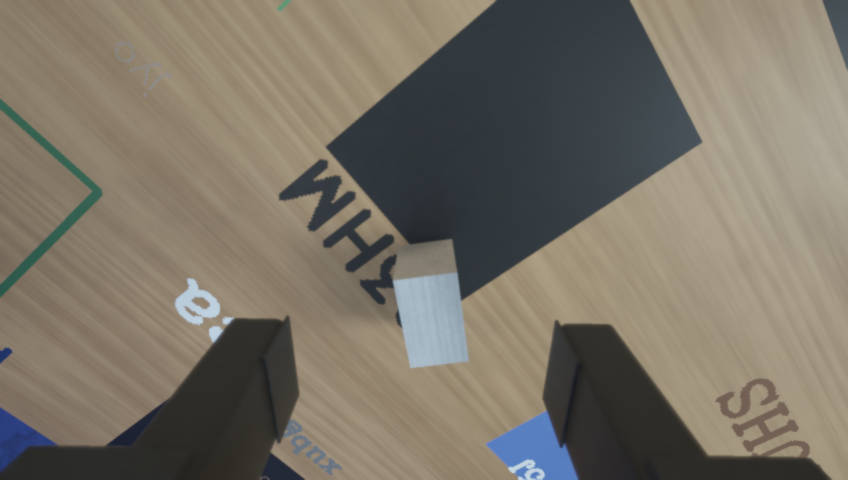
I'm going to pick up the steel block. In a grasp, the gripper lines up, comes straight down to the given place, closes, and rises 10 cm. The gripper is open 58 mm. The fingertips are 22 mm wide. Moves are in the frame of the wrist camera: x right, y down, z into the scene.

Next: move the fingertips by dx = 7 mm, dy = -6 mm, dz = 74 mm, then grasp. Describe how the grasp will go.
It's held firmly, and lifts cleanly.
